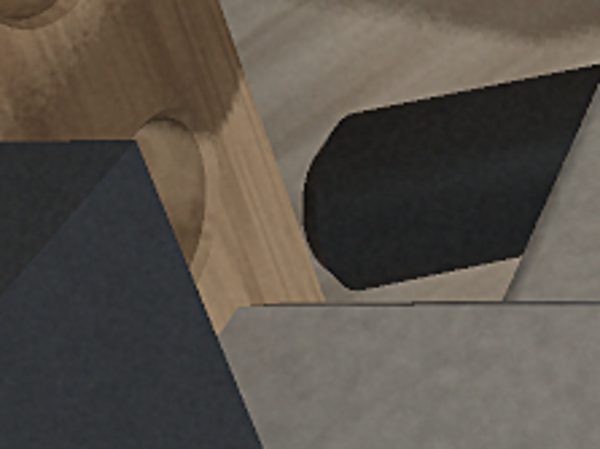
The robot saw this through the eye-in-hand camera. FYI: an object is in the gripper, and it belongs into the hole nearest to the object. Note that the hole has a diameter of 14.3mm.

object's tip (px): (333, 205)
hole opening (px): (165, 214)
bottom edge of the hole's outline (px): (153, 317)
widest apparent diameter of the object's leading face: 124 px
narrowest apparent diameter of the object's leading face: 60 px
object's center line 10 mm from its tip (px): (464, 178)
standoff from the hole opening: 11.9 mm
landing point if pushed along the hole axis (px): (168, 222)
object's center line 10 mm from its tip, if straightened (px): (468, 190)
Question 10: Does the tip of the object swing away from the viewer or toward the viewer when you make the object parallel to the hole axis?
toward
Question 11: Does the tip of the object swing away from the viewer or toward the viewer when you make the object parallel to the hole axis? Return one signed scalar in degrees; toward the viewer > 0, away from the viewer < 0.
5
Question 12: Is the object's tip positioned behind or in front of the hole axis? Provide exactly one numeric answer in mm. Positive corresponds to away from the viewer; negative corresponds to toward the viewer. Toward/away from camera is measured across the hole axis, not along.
0.6
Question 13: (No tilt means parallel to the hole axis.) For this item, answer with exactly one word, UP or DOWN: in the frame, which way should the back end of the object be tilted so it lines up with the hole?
DOWN
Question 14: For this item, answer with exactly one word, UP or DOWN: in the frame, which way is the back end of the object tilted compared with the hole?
UP
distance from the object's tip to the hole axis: 0.8 mm
